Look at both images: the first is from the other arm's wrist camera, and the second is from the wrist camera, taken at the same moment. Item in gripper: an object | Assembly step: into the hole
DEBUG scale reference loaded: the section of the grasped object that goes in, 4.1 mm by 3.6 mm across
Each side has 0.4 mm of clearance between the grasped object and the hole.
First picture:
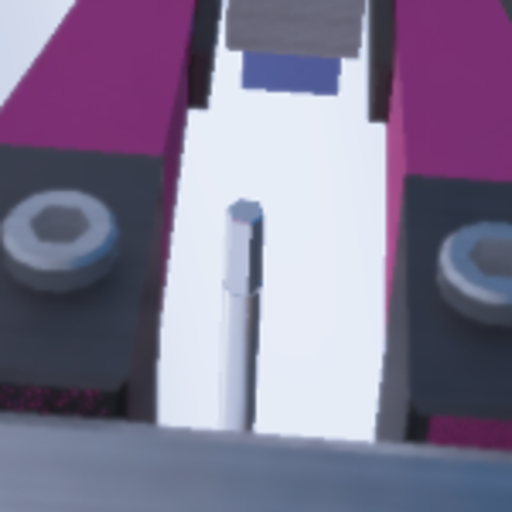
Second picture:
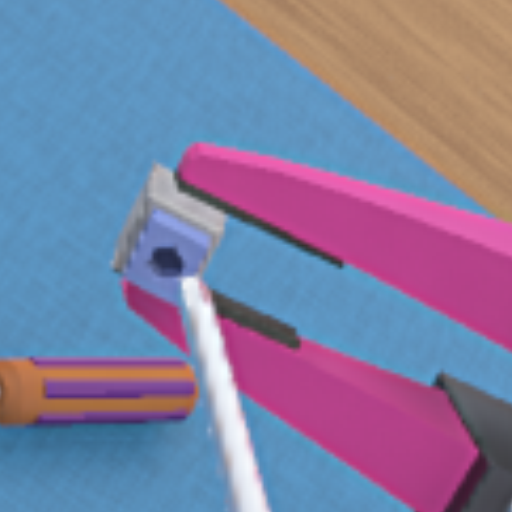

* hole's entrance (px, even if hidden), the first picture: [291, 60]
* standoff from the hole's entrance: 19.2 mm
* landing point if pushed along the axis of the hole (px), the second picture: [195, 249]
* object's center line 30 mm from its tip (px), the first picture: [236, 413]
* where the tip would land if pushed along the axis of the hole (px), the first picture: [251, 77]
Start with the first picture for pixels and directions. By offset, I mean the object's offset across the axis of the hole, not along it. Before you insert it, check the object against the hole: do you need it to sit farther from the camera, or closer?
Farther
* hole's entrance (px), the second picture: [166, 263]
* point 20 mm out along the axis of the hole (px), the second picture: [160, 306]
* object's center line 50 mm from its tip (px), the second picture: [234, 455]
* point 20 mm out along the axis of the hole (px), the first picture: [282, 197]
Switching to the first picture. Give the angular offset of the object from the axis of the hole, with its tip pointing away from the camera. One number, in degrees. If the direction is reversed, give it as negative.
8
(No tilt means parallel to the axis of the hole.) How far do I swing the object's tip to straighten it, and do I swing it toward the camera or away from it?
8°, toward the camera
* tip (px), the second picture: [191, 289]
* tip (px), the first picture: [245, 210]
